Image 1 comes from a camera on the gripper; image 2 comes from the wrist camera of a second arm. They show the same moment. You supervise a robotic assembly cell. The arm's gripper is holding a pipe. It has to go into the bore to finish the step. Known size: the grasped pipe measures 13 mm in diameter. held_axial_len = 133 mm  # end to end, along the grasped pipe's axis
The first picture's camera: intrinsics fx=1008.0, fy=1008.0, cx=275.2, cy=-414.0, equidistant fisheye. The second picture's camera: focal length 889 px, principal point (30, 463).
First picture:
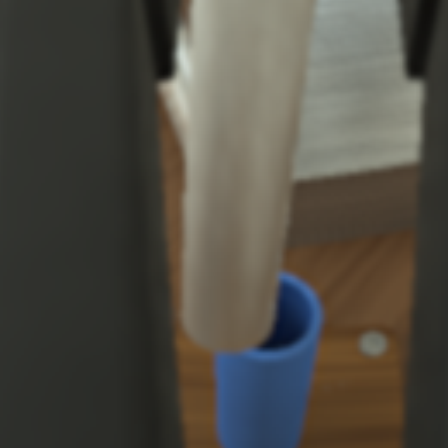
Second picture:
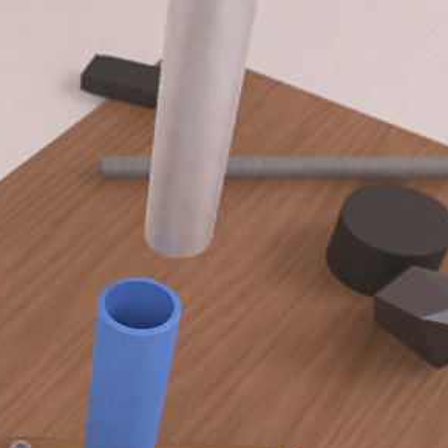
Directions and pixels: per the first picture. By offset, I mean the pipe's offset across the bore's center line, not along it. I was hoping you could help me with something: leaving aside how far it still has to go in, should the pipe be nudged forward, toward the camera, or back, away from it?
back
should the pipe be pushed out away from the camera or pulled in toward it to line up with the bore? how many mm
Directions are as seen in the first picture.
pushed out away from the camera, 6.9 mm
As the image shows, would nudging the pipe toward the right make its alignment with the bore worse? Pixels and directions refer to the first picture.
No
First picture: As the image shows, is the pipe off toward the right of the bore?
No
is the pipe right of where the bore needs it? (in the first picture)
no
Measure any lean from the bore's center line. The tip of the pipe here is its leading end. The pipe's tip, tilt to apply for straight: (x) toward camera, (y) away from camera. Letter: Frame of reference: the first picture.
y
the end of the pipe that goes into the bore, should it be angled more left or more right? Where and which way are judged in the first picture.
right
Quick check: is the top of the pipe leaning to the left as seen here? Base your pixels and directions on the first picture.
No.
